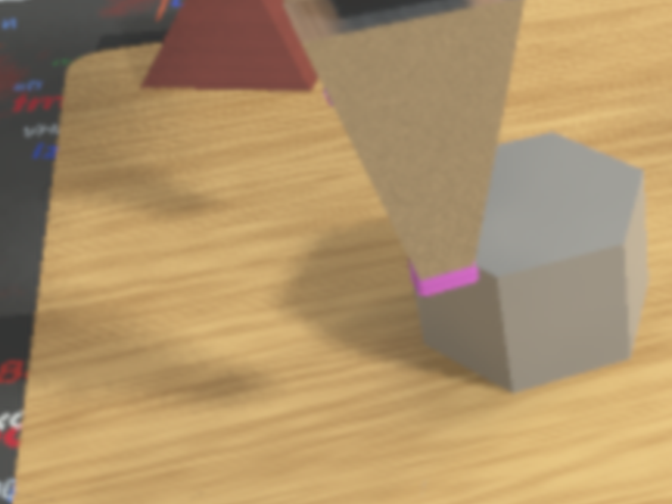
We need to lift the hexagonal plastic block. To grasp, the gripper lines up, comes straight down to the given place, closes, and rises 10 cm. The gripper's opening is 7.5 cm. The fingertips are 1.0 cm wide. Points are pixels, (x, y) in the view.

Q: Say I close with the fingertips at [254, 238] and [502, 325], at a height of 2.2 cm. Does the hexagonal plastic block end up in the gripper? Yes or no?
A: No
